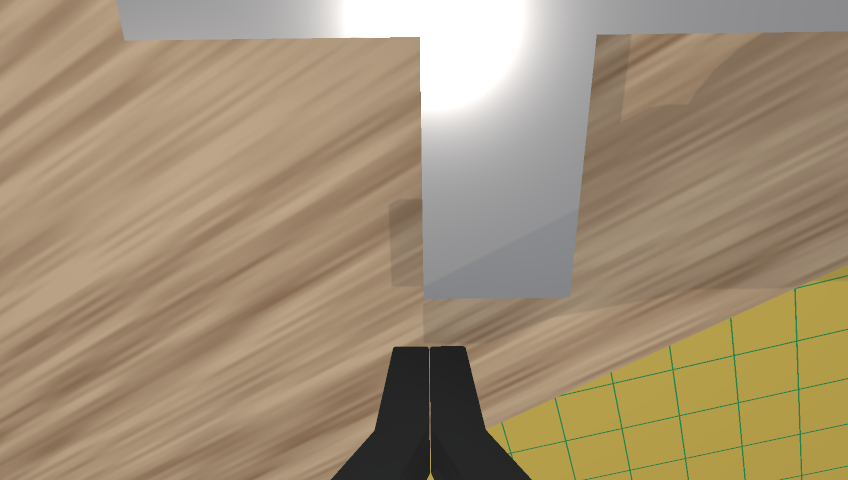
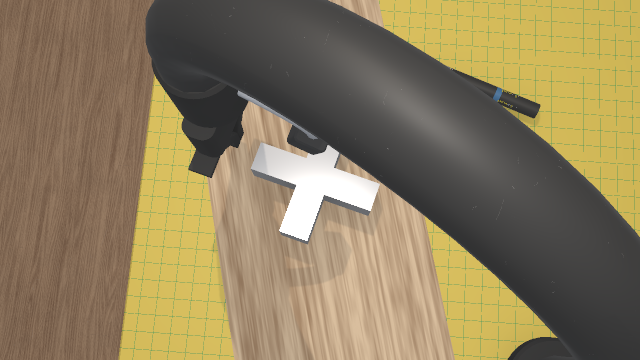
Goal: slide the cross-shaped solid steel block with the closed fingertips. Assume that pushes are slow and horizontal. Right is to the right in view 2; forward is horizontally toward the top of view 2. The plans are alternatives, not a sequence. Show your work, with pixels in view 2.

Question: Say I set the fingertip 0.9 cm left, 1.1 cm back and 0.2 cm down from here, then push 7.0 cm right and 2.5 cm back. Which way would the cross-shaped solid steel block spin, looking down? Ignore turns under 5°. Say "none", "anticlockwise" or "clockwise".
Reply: Center of mass: (315, 179)
Path: (226, 149) to (294, 173)
The line of the push goes through the center of mass.
That leaves almost no lever to turn it.
Answer: none

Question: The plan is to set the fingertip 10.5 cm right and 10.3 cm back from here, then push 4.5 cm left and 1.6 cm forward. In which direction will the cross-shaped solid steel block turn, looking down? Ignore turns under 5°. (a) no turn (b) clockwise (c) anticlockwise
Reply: Center of mass: (315, 179)
Path: (338, 239) to (293, 222)
Looking along the push, its line passes 4.8 cm left of the center of mass.
Pushing on the left turns it clockwise.
Answer: b

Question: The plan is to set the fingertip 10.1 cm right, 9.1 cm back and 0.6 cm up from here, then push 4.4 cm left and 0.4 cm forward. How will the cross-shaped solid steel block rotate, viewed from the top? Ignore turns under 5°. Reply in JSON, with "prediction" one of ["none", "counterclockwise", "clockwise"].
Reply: Center of mass: (315, 179)
Path: (334, 226) to (289, 221)
Looking along the push, its line passes 4.5 cm left of the center of mass.
Pushing on the left turns it clockwise.
Answer: {"prediction": "clockwise"}

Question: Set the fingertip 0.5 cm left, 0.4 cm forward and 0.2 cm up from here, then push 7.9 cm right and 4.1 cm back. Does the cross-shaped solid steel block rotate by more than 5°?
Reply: Center of mass: (315, 179)
Path: (230, 134) to (307, 173)
Looking along the push, its line passes 0.2 cm left of the center of mass.
That leaves almost no lever to turn it.
Answer: No

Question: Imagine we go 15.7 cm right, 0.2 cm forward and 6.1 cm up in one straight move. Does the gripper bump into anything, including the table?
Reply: Path of the gripper's tip: (235, 138) to (394, 118)
Height above the table: 1.5 cm to 7.6 cm
After 2.7 cm, a finger hits the cross-shaped solid steel block at (260, 143).
Answer: Yes.
